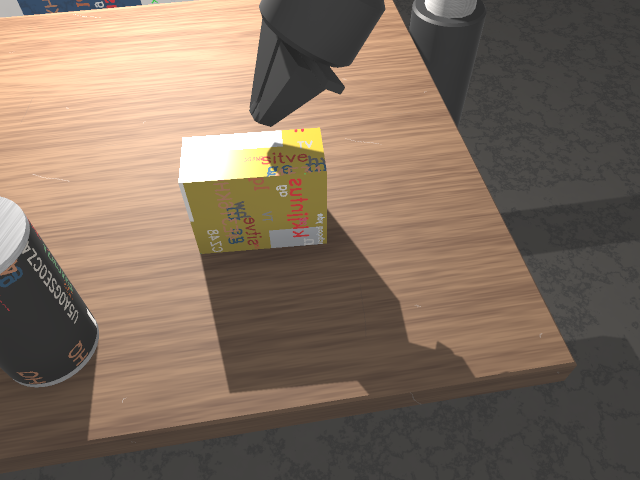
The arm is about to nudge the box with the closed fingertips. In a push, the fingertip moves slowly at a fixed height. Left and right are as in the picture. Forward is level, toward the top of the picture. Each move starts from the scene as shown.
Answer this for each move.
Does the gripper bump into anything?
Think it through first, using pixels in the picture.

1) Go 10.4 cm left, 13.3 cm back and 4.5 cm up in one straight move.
Path of the gripper's tip: [259, 118] to [29, 214]
Height above the table: 9.9 cm to 14.3 cm
Nothing is in the way.
Answer: No

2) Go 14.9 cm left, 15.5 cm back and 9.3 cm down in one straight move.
Path of the gripper's tip: [259, 118] to [41, 370]
Height above the table: 9.9 cm to 0.5 cm
After 3.3 cm, a finger hits the box at [238, 152].
Answer: Yes

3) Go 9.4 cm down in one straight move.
Path of the gripper's tip: [259, 118] to [270, 205]
Height above the table: 9.9 cm to 0.4 cm
After 1.3 cm, a finger hits the box at [267, 131].
Answer: Yes
